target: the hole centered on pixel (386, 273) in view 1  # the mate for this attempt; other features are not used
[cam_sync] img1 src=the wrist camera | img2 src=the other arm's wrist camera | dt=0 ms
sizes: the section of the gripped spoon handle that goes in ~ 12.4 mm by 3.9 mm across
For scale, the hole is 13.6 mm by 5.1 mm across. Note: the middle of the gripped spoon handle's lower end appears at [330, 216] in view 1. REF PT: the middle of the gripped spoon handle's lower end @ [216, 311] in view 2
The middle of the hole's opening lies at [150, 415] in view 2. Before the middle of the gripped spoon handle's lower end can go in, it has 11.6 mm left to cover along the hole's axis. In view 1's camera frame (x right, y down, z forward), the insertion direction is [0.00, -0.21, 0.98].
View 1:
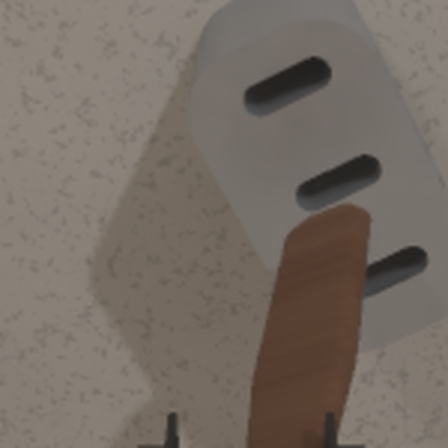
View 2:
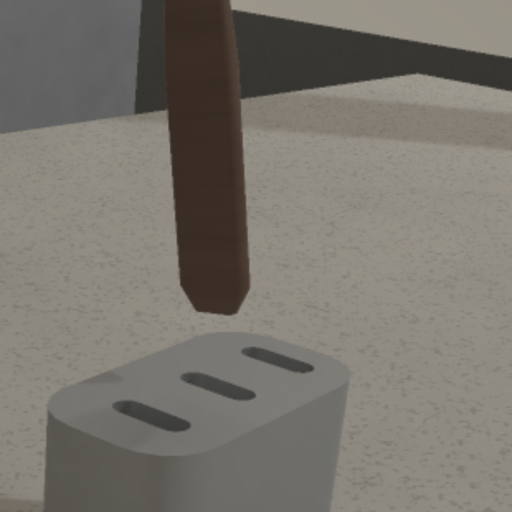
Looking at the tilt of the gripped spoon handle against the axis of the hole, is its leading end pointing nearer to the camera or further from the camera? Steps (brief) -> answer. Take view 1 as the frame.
Leading end at [330, 216]
30 mm back along its center line: [309, 339]
If it were straight, that would be at [347, 317]
The difference has a component of 15.5 px further from the camera
At about 7.6 px/mm, that's 15.5 / 7.6 = 2.0 mm
Its back end leans asin(2.0 / 30) = 4° that way, so its leading end points nearer to the camera
So: nearer
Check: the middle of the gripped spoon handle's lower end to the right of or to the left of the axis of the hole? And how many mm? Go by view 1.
left, 6.2 mm
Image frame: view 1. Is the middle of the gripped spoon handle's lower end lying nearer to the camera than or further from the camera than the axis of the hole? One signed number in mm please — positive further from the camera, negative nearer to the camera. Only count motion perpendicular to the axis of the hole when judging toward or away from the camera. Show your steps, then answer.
View 1: leading end at [330, 216], hole at [386, 273]
View 2: leading end at [216, 311], hole at [150, 415]
Let g be the gap along the axis, d the offset away from view 1's camera, and s the offset to the right in view 1
s ≈ -6.2 mm
In view 1 it looks -9.5 mm out along the axis: 0.45 g + 0.89 d + 0.04 s = -9.5
In view 2 it looks 16.7 mm out along the axis: 0.91 g - 0.25 d - 0.32 s = 16.7
Solving: g = 11.7 mm, d = -16.3 mm
So: -16.3
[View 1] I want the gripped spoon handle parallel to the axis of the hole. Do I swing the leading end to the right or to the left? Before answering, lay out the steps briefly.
Leading end at [330, 216]
30 mm back along its center line: [309, 339]
If it were straight, that would be at [347, 317]
The difference has a component of 41.8 px to the left
At about 8.82 px/mm, that's 41.8 / 8.82 = 4.7 mm
Its back end leans asin(4.7 / 30) = 9° that way, so its leading end points to the right
So: left
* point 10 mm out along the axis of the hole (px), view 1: [394, 302]
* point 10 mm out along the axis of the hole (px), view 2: [155, 352]
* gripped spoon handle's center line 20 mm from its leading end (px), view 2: [208, 180]
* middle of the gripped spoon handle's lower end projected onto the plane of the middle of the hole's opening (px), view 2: [209, 381]
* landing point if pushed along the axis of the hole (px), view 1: [325, 186]
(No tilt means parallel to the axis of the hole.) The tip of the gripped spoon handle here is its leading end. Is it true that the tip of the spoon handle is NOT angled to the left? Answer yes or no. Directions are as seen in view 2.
yes
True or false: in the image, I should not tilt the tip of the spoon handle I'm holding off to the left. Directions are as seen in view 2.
False
